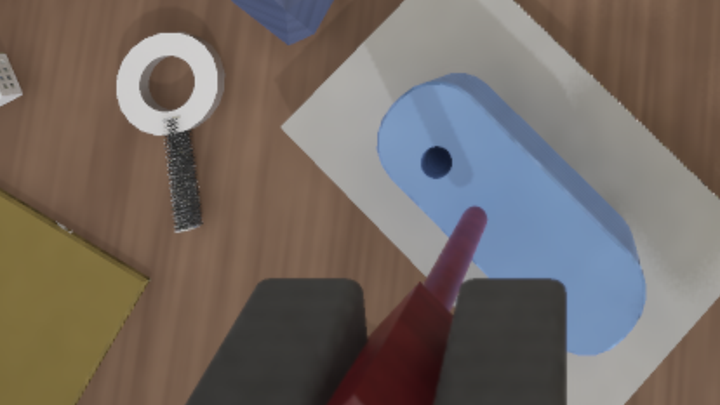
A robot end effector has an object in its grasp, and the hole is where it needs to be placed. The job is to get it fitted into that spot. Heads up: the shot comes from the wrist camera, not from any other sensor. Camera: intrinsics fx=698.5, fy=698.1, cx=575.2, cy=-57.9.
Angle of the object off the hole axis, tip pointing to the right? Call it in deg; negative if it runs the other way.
-1

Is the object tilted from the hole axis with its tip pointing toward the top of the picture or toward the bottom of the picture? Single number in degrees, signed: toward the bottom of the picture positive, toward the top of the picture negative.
0

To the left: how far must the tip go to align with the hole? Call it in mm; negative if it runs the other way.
7.9

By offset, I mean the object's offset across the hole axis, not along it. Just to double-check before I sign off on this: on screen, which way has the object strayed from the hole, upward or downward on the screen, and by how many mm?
Downward, 8.7 mm

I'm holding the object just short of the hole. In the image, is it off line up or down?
down

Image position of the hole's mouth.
(436, 162)

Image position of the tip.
(474, 219)

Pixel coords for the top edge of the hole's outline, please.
(436, 146)

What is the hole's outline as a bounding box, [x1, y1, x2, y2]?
[420, 146, 452, 178]

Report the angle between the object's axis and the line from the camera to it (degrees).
16°

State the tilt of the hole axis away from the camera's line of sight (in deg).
15°

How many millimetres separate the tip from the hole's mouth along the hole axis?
Can't tell exactly from nearly end-on: about 0 to 12 mm. A look from the side would help.

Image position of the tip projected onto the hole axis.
(430, 168)

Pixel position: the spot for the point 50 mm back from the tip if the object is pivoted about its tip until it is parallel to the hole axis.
(405, 350)

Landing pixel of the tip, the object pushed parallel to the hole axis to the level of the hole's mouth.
(478, 211)

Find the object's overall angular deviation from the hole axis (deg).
1°
